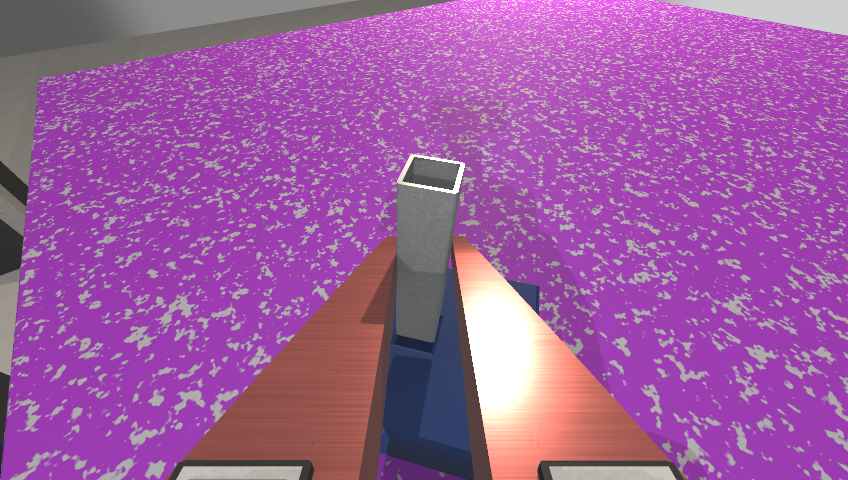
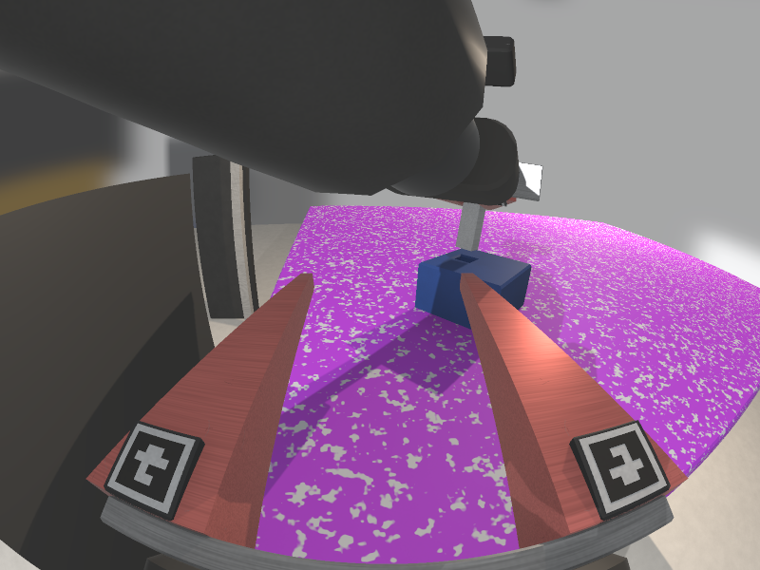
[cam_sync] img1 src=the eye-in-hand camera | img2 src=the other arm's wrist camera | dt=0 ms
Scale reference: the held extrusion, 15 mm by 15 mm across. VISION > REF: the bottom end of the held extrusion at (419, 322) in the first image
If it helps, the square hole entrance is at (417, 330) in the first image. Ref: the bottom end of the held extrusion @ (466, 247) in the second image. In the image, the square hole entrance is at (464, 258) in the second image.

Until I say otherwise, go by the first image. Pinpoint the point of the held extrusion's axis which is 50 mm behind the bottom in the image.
(427, 225)

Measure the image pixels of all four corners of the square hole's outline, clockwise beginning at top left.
(404, 310), (439, 318), (431, 351), (394, 342)

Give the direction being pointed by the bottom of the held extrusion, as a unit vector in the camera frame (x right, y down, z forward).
[-0.06, 0.73, 0.68]

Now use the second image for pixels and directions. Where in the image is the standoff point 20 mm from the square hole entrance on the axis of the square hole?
(467, 235)

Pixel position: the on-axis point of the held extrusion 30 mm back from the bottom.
(473, 212)

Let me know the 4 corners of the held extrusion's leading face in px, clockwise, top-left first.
(454, 246), (462, 244), (478, 249), (471, 251)

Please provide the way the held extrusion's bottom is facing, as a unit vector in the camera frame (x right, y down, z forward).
[-0.13, 0.94, 0.33]

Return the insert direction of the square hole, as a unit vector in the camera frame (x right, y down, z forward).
[-0.04, 0.94, 0.35]

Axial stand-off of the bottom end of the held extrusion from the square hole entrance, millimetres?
9.6 mm

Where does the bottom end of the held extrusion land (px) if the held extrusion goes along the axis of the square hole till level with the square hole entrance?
(465, 258)

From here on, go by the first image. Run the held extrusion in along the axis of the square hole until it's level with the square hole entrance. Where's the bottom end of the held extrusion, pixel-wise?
(419, 333)

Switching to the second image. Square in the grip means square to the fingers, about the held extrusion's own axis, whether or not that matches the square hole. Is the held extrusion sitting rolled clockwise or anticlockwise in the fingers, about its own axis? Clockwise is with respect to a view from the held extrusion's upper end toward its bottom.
clockwise

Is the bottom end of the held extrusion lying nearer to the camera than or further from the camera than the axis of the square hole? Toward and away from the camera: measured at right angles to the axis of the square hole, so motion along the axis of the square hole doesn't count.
nearer

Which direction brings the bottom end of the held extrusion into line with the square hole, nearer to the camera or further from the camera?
further

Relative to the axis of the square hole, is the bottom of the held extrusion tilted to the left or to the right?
left

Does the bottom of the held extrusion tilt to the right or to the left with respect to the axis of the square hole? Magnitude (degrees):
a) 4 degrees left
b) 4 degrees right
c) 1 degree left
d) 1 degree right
a

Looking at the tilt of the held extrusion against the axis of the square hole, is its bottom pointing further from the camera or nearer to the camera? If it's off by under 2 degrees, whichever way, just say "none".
nearer

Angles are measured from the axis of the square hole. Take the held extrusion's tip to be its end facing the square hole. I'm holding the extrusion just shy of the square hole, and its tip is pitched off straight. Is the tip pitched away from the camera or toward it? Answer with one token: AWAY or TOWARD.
TOWARD

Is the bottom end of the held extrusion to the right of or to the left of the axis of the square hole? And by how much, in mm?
right, 0.5 mm
